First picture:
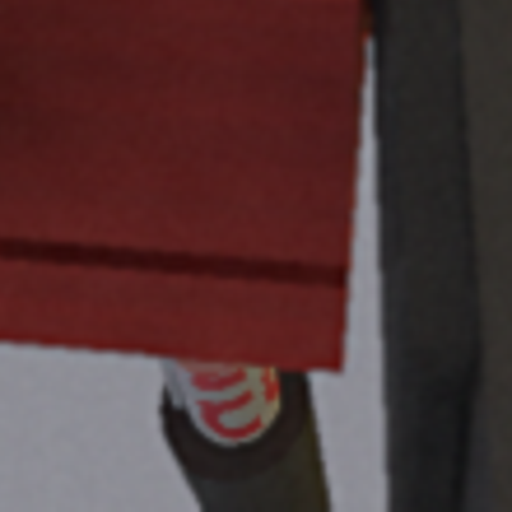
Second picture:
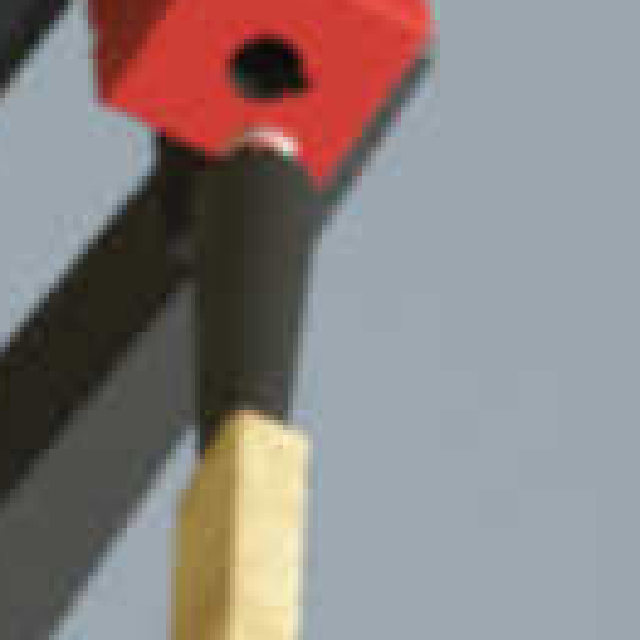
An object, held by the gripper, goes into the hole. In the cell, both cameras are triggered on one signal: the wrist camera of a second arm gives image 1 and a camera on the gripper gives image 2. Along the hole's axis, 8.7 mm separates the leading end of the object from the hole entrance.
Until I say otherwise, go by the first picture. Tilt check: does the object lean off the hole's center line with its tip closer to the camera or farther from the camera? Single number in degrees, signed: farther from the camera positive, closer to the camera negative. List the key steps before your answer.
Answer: Tip at (213, 334)
10 mm back along its center line: (254, 456)
If it were straight, that would be at (217, 455)
The difference has a component of 5.0 px closer to the camera
At about 22.37 px/mm, that's 5.0 / 22.37 = 0.2 mm
Its tail end leans asin(0.2 / 10) = 1° that way, so its tip points farther from the camera
So: 1
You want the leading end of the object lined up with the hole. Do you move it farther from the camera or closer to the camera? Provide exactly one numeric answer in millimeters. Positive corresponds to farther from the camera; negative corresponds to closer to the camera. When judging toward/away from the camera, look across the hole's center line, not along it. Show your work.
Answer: The first picture: tip at (213, 334), hole at (174, 206)
The second picture: tip at (258, 154), hole at (265, 69)
Let g be the gap along the axis, d the offset away from the first picture's camera, and s the offset to the right in the first picture
s ≈ 1.3 mm
In the first picture it looks 5.1 mm out along the axis: 0.53 g - 0.85 d + 0.01 s = 5.1
In the second picture it looks -1.2 mm across the axis (right is positive): 0.77 d - 0.64 s = -1.2
Solving: g = 8.8 mm, d = -0.5 mm
So: 0.5
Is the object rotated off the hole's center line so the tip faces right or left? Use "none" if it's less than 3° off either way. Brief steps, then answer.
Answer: Tip at (213, 334)
10 mm back along its center line: (254, 456)
If it were straight, that would be at (217, 455)
The difference has a component of 36.8 px right
At about 22.97 px/mm, that's 36.8 / 22.97 = 1.6 mm
Its tail end leans asin(1.6 / 10) = 9° that way, so its tip points left
So: left
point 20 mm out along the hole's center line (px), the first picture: (186, 461)
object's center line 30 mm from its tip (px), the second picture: (238, 501)
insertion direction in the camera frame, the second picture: [-0.12, -0.70, 0.70]
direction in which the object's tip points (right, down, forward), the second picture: [0.02, -0.64, 0.77]
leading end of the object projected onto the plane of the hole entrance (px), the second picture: (241, 62)
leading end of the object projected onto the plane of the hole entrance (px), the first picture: (209, 216)
